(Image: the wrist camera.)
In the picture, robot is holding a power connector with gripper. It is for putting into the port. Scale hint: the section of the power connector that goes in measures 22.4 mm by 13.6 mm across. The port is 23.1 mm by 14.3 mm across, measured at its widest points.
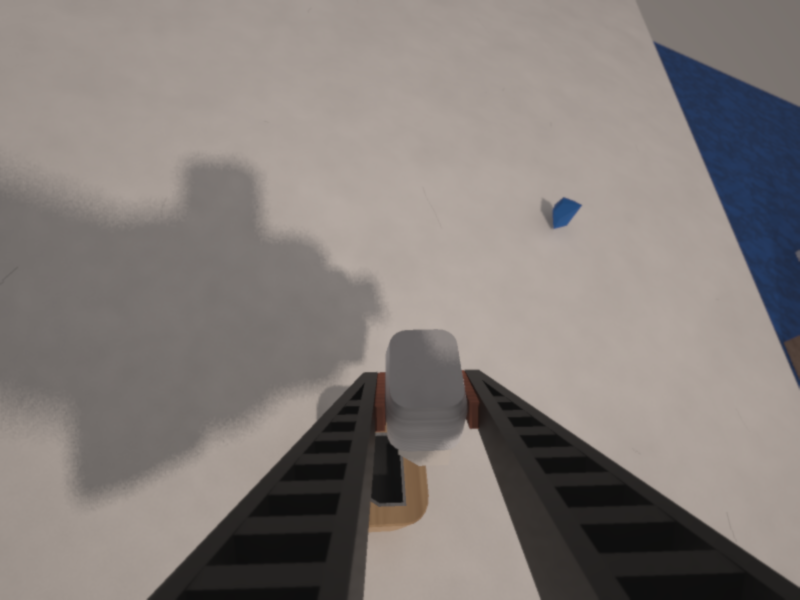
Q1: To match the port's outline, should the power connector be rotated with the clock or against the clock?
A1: against
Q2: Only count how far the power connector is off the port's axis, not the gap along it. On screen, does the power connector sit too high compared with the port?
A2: Yes
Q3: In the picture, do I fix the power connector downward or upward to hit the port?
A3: Fix it downward in the picture.
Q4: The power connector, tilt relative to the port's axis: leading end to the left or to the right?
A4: right
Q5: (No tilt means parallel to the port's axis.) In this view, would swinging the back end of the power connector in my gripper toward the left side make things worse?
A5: Yes
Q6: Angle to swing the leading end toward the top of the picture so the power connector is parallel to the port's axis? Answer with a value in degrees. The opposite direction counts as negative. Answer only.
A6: +10
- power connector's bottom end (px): (421,427)
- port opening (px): (382,467)
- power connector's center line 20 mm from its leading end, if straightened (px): (445,404)
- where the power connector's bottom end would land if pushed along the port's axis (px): (389,458)
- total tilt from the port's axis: 19 degrees
